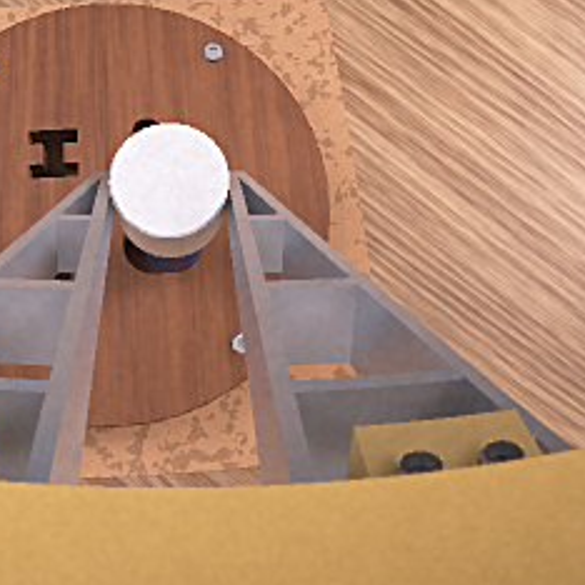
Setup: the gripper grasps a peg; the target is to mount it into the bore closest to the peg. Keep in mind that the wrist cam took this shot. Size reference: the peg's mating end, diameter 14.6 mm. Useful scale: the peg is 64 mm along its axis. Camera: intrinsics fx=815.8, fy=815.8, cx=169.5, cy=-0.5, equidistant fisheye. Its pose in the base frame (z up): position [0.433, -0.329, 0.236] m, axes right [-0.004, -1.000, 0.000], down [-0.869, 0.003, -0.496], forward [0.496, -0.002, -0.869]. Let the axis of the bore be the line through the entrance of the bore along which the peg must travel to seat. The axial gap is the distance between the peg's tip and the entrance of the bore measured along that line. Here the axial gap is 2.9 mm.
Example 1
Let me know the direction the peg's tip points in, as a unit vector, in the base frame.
[0.03, -0.02, -1.00]
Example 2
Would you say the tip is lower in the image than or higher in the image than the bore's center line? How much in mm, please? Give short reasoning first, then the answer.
Tip at (173, 245), bore at (154, 243)
Gap along the axis ≈ 2.9 mm
Pushed straight in, it lands at (173, 248)
Its miss has a component of 4.5 px down in the image
Scale that way ≈ 3.73 px/mm
Offset = 4.5 / 3.73 = 1.2 mm
Final answer: Lower, 1.2 mm
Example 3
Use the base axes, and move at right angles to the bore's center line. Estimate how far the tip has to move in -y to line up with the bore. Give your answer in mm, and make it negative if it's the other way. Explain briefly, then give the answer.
Move right ≈ -5.0 mm, along [0.00, -1.00, 0.00]
Move down in the image ≈ -1.2 mm, along [-1.00, 0.00, 0.00]
y: -5.0 × -1.0 + -1.2 × 0.0 = 5.0 mm
Final answer: -5.0
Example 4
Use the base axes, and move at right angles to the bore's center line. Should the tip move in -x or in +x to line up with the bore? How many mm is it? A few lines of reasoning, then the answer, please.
Move right ≈ -5.0 mm, along [0.00, -1.00, 0.00]
Move down in the image ≈ -1.2 mm, along [-1.00, 0.00, 0.00]
x: -5.0 × 0.0 + -1.2 × -1.0 = 1.2 mm
Final answer: +x, 1.2 mm
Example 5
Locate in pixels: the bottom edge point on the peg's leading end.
(173, 268)
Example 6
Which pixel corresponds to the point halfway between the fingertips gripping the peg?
(170, 188)
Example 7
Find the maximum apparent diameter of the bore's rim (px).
63 px
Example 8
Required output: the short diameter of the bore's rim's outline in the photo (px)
60 px
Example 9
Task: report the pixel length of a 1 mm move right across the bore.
3.9
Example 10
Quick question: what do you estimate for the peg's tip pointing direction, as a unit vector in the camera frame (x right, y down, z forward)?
[0.02, 0.47, 0.88]
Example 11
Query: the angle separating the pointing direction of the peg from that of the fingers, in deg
38°
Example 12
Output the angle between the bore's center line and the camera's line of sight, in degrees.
13°
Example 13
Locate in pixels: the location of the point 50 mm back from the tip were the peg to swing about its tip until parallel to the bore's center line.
(174, 191)
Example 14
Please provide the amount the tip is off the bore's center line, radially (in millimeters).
5.1 mm
